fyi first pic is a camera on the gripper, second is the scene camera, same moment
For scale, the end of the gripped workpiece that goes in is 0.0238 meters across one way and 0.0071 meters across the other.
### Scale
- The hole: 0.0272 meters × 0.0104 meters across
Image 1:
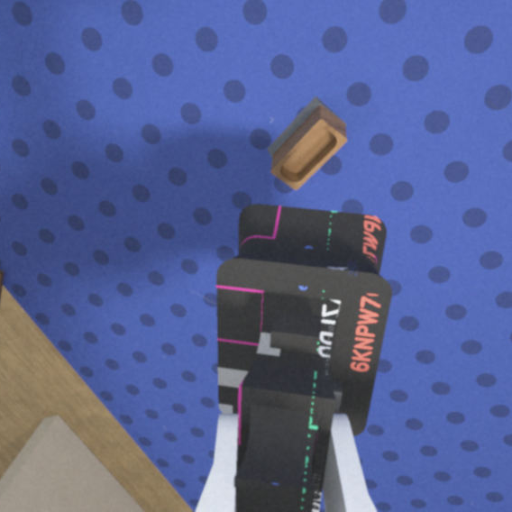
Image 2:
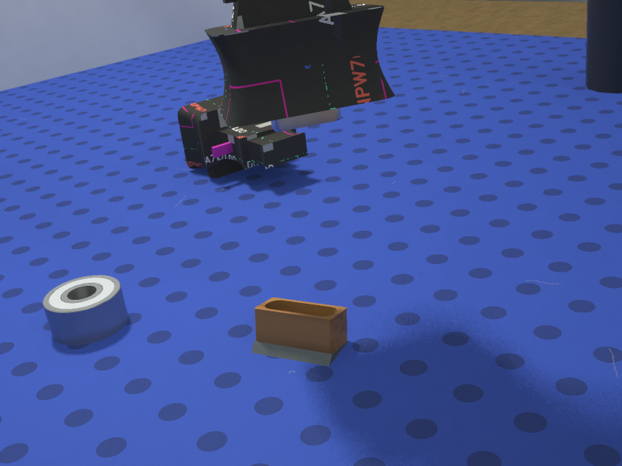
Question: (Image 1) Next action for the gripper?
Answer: Tilt the gripped workpiece's rear end 4° right and 9° to the far side, pivoting on its tip. Twist it 37° clockwise, as seen from its rear end. Move the gripped workpiece 4.0 mm to the near side. Then push it straight in.

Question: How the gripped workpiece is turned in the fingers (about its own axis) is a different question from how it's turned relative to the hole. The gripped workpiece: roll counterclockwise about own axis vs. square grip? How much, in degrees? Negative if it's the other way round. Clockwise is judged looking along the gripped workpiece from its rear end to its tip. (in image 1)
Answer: -1
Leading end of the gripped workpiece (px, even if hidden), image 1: (307, 277)
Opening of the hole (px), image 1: (307, 156)
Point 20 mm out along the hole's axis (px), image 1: (307, 184)
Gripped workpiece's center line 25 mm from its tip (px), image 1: (299, 329)
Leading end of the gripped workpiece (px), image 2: (306, 124)
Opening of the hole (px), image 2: (300, 307)
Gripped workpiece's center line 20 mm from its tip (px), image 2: (297, 65)
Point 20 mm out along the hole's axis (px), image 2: (299, 254)
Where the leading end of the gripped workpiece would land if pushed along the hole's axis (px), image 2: (311, 306)
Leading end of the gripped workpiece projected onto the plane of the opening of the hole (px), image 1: (308, 165)
